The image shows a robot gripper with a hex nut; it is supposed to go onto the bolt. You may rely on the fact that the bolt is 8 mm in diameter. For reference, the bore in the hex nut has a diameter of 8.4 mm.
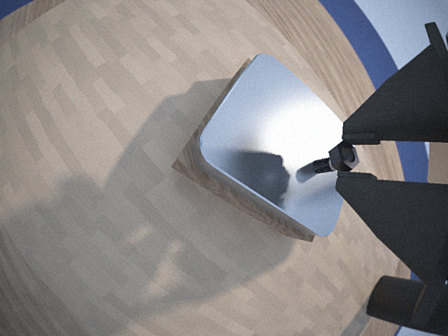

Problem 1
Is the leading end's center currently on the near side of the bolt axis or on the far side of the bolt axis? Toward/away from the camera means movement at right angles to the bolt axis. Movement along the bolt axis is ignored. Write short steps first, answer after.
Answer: Leading end at (339, 160), bolt at (333, 163)
Gap along the axis ≈ 7.4 mm
Pushed straight on, it lands at (327, 162)
Its miss has a component of 5.9 px to the near side
Scale that way ≈ 1.15 px/mm
Offset = 5.9 / 1.15 = 5.1 mm
So: Near side

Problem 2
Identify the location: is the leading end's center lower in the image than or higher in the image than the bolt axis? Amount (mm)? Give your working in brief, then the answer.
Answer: Leading end at (339, 160), bolt at (333, 163)
Gap along the axis ≈ 7.4 mm
Pushed straight on, it lands at (327, 162)
Its miss has a component of 2.2 px toward the top of the picture
Scale that way ≈ 2.01 px/mm
Offset = 2.2 / 2.01 = 1.1 mm
So: Higher, 1.1 mm

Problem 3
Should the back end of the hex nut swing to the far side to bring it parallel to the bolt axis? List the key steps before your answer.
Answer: Leading end at (339, 160)
10 mm back along its center line: (353, 150)
If it were straight, that would be at (356, 156)
The difference has a component of 1.3 px to the near side
At about 1.06 px/mm, that's 1.3 / 1.06 = 1.2 mm
Its back end leans asin(1.2 / 10) = 7° that way, so its leading end points to the far side
So: Yes

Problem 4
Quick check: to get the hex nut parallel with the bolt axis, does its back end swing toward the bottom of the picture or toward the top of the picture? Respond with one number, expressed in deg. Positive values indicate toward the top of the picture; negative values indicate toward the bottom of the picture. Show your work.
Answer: Leading end at (339, 160)
10 mm back along its center line: (353, 150)
If it were straight, that would be at (356, 156)
The difference has a component of 6.5 px toward the top of the picture
At about 2.34 px/mm, that's 6.5 / 2.34 = 2.8 mm
Its back end leans asin(2.8 / 10) = 16° that way, so its leading end points toward the bottom of the picture
So: -16

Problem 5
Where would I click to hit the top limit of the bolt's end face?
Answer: (332, 156)

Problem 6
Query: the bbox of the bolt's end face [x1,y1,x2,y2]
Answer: [329, 156, 337, 171]

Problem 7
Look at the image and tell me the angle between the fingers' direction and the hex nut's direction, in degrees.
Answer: 30°

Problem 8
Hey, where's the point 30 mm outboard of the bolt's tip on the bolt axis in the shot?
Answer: (386, 152)

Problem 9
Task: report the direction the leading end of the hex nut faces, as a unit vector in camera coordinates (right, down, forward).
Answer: [-0.19, 0.40, 0.90]

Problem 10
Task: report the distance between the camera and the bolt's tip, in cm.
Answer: 10.4 cm

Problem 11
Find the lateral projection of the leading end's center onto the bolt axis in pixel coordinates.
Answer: (345, 161)
